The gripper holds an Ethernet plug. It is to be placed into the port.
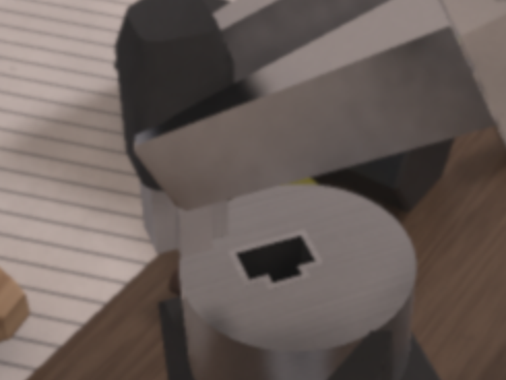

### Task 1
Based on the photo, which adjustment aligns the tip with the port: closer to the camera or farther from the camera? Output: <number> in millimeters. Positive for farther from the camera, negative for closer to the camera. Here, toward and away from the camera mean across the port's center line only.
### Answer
+5.2
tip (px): (186, 232)
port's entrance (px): (275, 257)
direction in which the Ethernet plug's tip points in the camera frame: [-0.11, 0.74, 0.66]
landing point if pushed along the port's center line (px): (191, 285)
